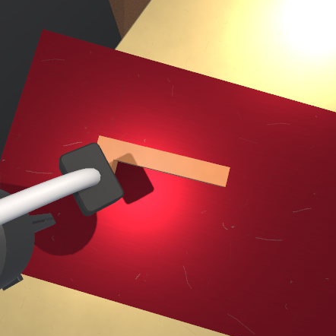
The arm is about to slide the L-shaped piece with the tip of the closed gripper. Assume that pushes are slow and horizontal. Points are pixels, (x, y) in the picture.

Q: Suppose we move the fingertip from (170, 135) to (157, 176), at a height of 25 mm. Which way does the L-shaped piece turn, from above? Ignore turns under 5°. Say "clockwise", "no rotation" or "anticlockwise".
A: clockwise

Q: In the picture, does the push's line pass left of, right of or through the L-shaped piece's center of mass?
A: Right of it

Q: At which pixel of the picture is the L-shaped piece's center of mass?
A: (146, 166)

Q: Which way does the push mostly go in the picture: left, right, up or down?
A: down
